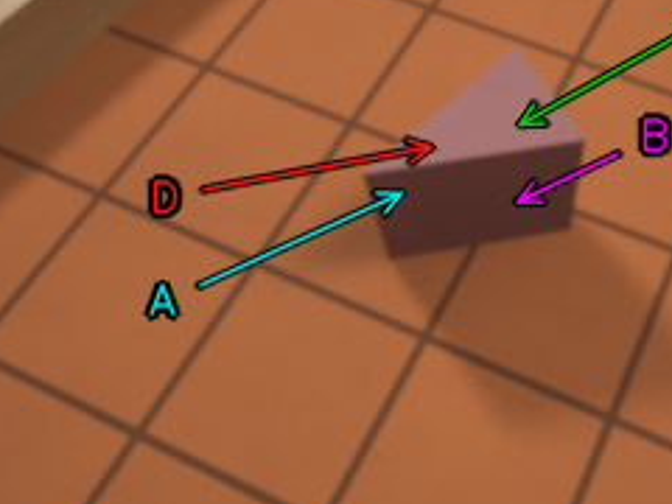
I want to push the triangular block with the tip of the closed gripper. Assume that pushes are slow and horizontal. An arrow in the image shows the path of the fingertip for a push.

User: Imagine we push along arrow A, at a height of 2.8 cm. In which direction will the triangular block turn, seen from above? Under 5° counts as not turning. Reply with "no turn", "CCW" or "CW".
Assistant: no turn
